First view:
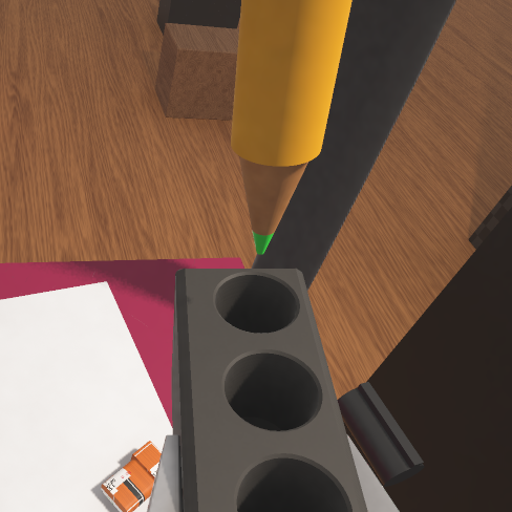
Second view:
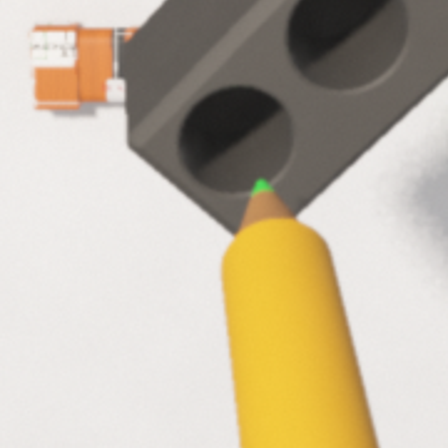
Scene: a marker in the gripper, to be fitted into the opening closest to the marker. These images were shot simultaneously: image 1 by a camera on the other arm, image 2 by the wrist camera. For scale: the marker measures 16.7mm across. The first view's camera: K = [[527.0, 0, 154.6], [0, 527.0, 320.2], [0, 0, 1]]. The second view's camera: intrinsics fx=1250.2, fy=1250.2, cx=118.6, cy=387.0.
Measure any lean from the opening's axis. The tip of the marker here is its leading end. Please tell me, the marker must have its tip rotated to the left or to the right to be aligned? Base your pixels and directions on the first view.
To the left.

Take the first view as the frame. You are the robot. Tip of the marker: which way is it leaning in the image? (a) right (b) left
a

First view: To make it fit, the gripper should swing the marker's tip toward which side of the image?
Left

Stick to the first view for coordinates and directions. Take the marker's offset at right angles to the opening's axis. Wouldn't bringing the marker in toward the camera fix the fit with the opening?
No

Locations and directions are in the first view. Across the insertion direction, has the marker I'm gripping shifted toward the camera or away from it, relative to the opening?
It has shifted toward the camera.

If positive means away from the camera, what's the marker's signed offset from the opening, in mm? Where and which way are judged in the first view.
-2.2 mm

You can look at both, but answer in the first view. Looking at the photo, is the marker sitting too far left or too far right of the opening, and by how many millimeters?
Too far left, 1.2 mm

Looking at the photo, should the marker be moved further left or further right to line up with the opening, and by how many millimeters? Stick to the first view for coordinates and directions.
Further right, 1.2 mm

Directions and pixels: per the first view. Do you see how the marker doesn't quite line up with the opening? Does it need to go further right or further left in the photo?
It needs to go further right.

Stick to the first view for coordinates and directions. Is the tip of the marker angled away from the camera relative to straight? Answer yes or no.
no
